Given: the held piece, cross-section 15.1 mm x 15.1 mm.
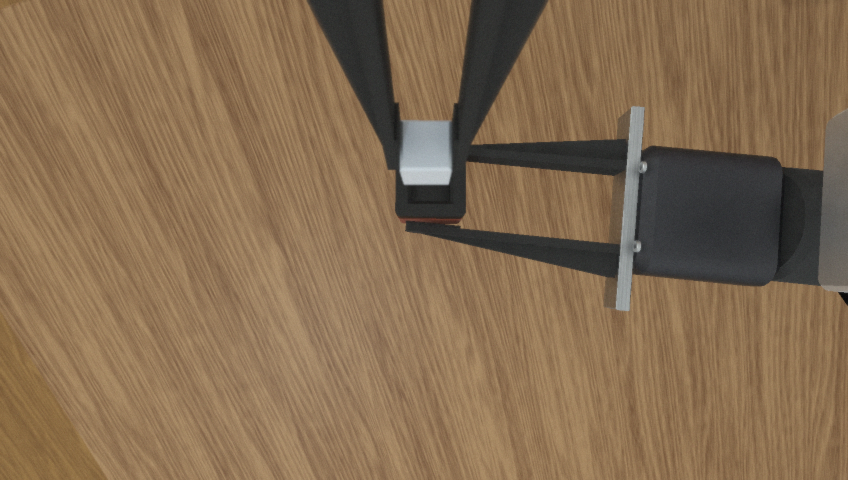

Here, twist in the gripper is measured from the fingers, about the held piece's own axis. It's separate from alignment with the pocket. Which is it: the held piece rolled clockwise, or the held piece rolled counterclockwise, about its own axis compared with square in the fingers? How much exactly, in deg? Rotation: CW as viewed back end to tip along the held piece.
0°

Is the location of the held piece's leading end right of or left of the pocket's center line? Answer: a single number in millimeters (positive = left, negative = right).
+1.7

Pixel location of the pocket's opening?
[430, 181]

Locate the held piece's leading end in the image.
[426, 163]

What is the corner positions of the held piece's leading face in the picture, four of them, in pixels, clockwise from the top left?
[407, 143], [446, 144], [445, 182], [406, 182]

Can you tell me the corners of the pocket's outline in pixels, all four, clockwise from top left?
[411, 162], [450, 162], [450, 200], [411, 200]

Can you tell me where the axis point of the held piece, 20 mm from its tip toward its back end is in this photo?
[425, 147]

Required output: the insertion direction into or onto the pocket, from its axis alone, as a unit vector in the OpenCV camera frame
[0.01, 0.06, 1.00]

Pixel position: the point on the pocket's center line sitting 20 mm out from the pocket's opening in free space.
[431, 170]

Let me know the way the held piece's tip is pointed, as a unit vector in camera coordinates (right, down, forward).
[0.01, 0.06, 1.00]

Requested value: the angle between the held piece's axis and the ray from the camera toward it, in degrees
13°

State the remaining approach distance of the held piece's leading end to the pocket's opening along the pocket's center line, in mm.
Unclear when looking along the axis: probably 22 to 42 mm. A side view would help.

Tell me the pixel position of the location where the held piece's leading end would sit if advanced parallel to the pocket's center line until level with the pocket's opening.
[426, 180]

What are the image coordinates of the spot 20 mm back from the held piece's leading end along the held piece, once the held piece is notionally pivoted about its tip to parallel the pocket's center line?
[426, 147]

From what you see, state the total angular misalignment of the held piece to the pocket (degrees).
0°
